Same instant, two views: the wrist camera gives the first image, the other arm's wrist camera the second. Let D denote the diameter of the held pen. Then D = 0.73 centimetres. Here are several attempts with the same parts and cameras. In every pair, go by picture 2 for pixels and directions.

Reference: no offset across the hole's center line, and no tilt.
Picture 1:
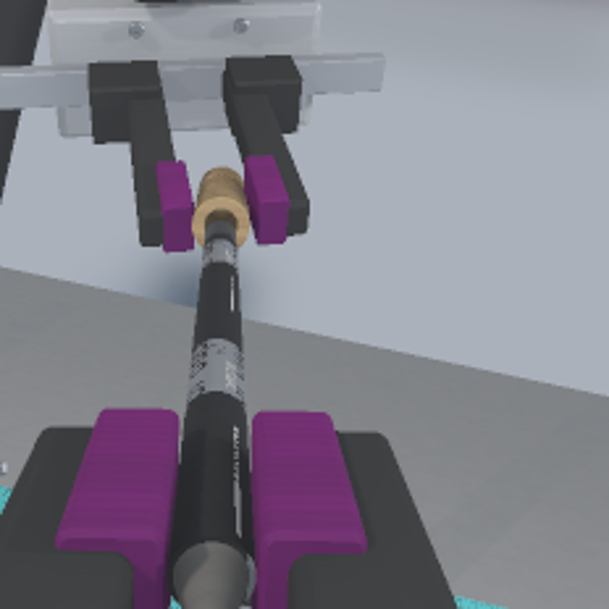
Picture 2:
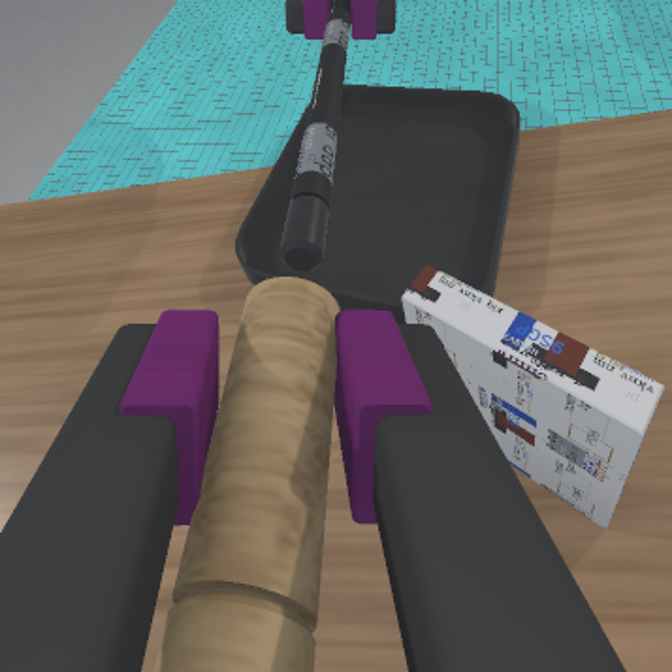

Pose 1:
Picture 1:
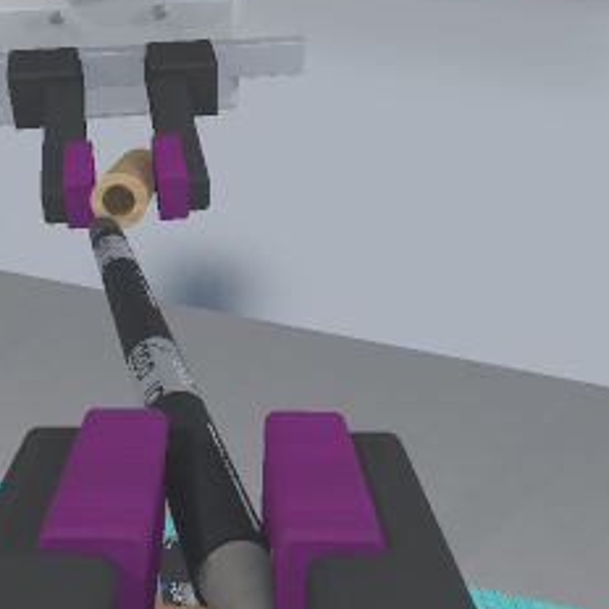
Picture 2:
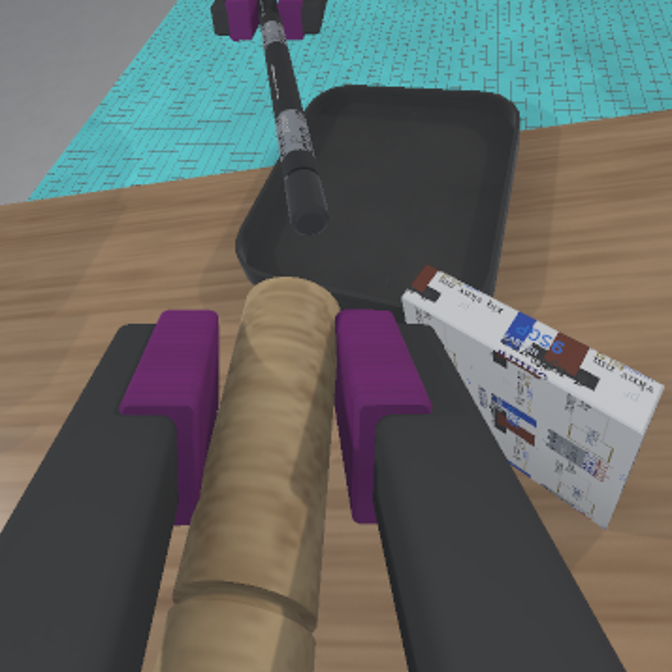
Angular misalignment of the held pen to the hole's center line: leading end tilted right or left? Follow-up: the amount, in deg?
Right, 13°

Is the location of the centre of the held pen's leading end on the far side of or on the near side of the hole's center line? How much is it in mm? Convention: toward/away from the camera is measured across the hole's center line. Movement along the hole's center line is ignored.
Far side, 2.6 mm

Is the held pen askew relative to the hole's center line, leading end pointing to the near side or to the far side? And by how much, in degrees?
Near side, 3°

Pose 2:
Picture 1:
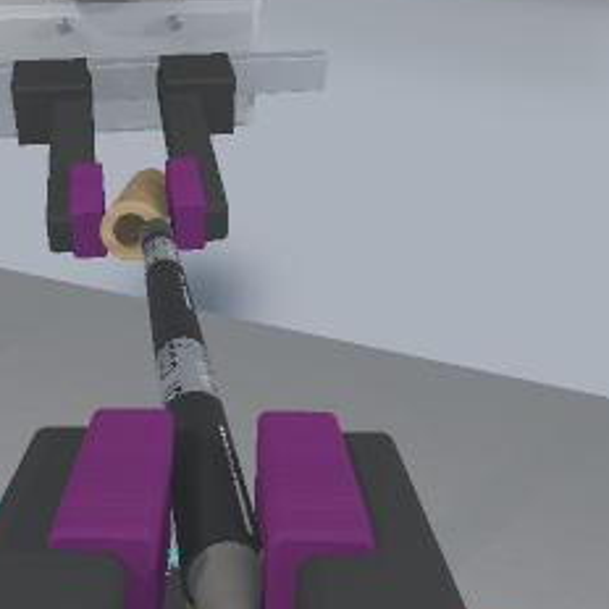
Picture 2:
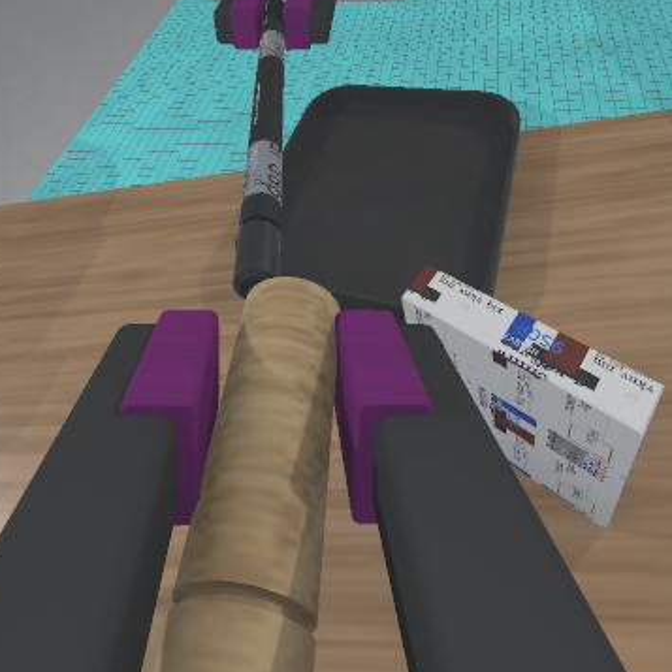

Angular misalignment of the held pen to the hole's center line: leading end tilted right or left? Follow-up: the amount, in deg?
Right, 7°

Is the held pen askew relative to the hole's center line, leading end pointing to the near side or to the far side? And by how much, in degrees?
Near side, 2°

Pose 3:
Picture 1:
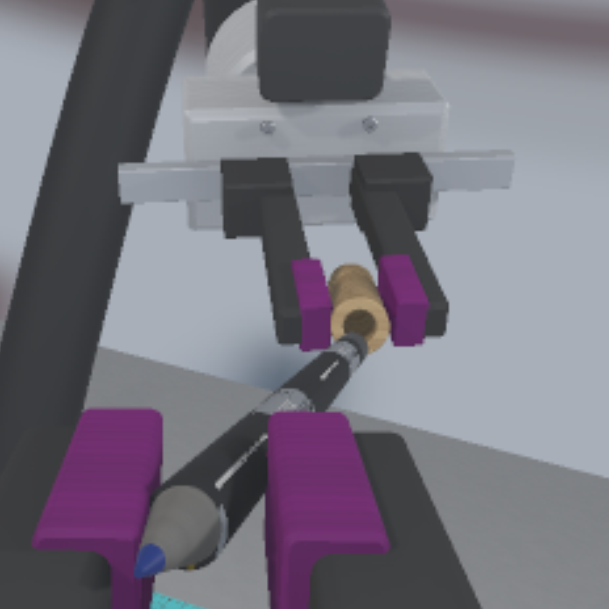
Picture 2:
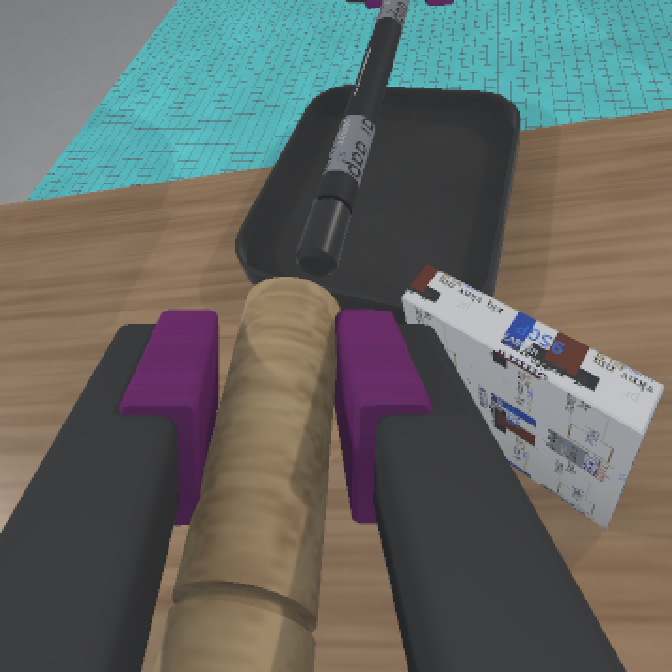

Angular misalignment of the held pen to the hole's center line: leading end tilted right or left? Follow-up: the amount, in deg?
Left, 8°

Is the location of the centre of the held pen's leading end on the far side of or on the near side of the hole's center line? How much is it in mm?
Far side, 2.1 mm

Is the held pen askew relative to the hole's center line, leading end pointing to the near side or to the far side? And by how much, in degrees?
Far side, 9°

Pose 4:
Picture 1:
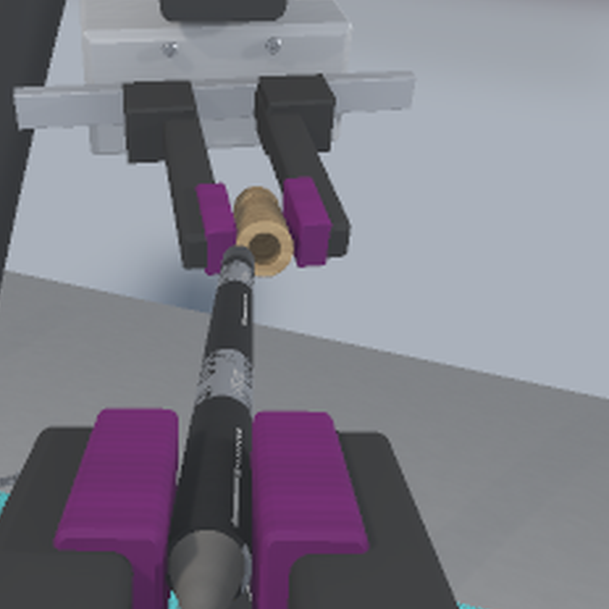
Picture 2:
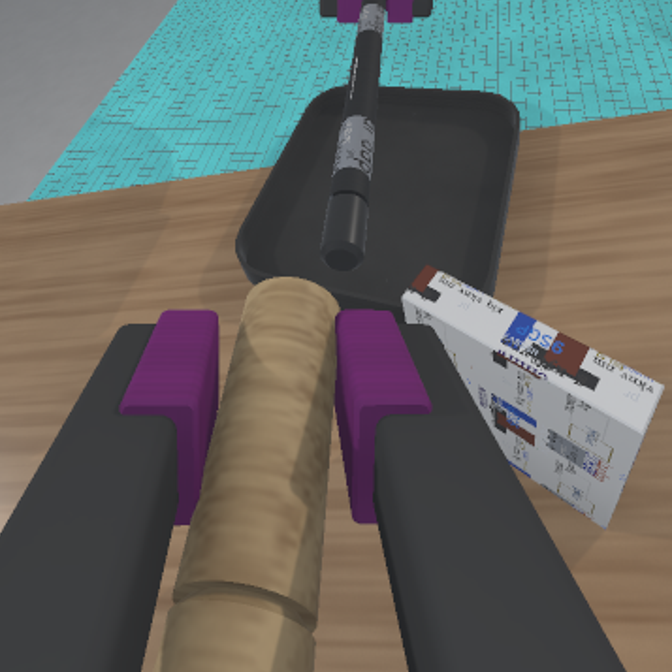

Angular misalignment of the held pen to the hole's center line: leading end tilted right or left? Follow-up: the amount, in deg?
Left, 2°

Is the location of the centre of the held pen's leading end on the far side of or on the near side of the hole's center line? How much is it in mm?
Near side, 0.8 mm

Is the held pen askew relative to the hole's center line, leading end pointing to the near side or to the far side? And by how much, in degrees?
Far side, 3°
